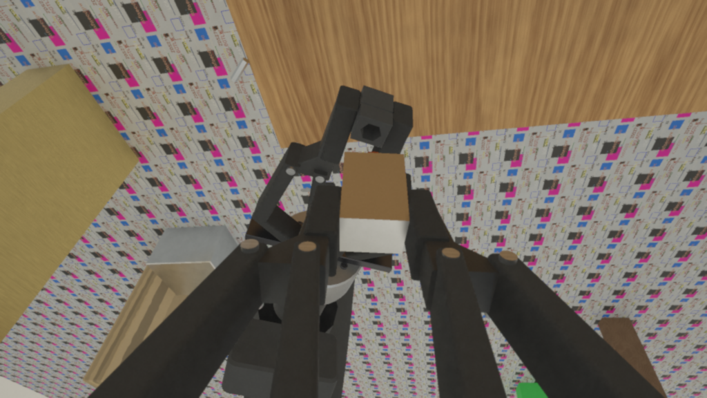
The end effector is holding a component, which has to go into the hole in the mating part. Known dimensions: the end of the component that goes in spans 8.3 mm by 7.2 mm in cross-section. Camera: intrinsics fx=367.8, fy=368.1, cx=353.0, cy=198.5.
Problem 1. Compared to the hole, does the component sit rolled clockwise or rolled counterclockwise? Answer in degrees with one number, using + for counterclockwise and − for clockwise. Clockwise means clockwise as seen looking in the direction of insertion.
16
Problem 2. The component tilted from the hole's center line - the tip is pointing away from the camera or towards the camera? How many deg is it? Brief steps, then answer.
Tip at (372, 157)
30 mm back along its center line: (372, 214)
If it were straight, that would be at (367, 213)
The difference has a component of 0.9 px away from the camera
At about 1.72 px/mm, that's 0.9 / 1.72 = 0.5 mm
Its tail end leans asin(0.5 / 30) = 1° that way, so its tip points towards the camera
Answer: towards, 1 deg
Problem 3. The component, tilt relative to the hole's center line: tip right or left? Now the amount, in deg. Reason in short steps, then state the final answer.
Tip at (372, 157)
30 mm back along its center line: (372, 214)
If it were straight, that would be at (367, 213)
The difference has a component of 4.8 px right
At about 2.73 px/mm, that's 4.8 / 2.73 = 1.8 mm
Its tail end leans asin(1.8 / 30) = 3° that way, so its tip points left
Answer: left, 3 deg
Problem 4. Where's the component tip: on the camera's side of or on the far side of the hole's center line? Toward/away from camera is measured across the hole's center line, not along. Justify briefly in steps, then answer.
Tip at (372, 157), hole at (370, 132)
Gap along the axis ≈ 11.6 mm
Pushed straight in, it lands at (373, 139)
Its miss has a component of 7.1 px away from the camera
Scale that way ≈ 1.81 px/mm
Offset = 7.1 / 1.81 = 3.9 mm
Answer: far side
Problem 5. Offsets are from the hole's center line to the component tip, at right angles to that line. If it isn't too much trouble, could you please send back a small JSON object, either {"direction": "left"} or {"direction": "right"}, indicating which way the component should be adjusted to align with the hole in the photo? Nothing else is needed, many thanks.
{"direction": "left"}
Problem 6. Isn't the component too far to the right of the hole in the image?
Yes
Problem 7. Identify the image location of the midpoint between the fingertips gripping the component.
(372, 206)
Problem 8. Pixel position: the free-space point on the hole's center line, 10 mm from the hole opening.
(369, 147)
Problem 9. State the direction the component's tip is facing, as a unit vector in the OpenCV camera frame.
[0.03, -0.76, 0.64]
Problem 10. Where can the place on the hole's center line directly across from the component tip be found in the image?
(369, 150)
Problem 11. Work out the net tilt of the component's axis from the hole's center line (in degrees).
4 deg
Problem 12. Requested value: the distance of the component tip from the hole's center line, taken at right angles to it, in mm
4.2 mm
